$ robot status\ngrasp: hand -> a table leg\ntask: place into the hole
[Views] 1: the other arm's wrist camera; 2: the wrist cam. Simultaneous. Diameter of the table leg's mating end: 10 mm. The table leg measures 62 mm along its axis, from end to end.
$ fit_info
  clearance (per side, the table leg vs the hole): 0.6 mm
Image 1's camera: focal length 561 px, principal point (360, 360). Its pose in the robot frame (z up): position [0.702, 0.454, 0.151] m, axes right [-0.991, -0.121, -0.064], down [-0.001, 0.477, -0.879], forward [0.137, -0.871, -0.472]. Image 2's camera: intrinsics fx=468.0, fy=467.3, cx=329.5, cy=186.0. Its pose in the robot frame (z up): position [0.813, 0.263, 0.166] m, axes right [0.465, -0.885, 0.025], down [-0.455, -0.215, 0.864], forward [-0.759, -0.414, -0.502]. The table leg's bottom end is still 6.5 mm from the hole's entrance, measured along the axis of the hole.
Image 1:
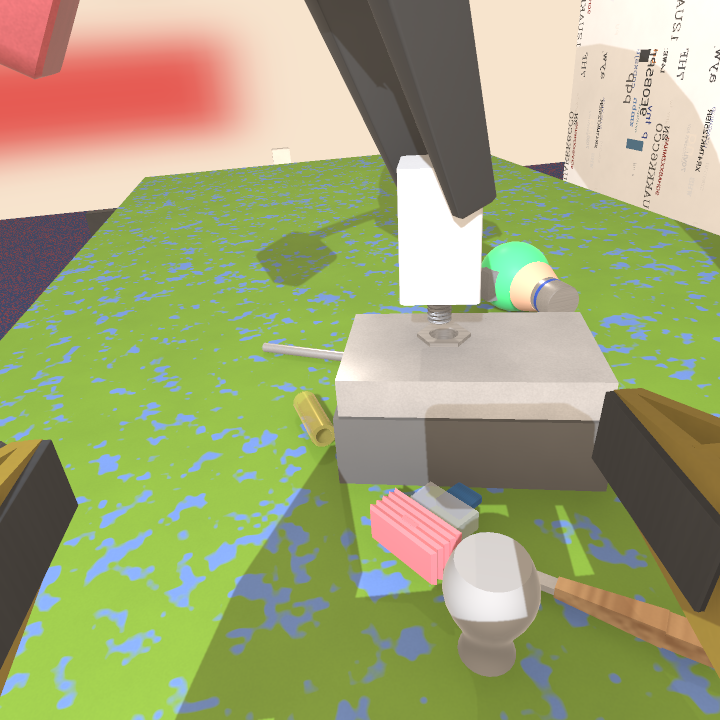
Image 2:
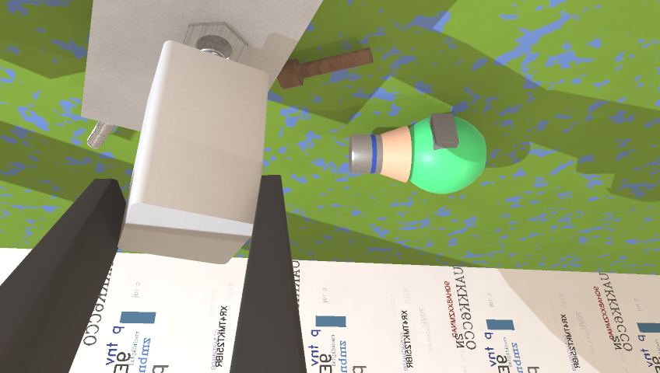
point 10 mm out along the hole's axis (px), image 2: (211, 71)
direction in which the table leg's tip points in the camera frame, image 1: [0.06, 0.88, 0.47]
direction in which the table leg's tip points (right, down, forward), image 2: [-0.03, -0.86, 0.50]
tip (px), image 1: (439, 319)
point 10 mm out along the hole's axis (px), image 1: (443, 310)

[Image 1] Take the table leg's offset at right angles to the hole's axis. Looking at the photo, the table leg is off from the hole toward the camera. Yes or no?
Yes
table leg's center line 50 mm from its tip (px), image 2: (191, 196)
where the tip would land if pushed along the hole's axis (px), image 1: (439, 334)
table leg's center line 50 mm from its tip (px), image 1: (439, 194)
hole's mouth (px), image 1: (443, 333)
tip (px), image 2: (210, 59)
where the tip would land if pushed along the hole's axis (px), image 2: (212, 44)

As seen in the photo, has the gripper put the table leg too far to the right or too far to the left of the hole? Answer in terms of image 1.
It has put it too far to the left.

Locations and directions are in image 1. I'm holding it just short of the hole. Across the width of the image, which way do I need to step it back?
To the right.
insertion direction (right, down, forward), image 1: [0.06, 0.88, 0.47]
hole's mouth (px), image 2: (214, 49)

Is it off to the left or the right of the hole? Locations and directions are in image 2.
left

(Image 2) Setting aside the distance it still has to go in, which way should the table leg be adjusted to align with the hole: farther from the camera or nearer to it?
Farther
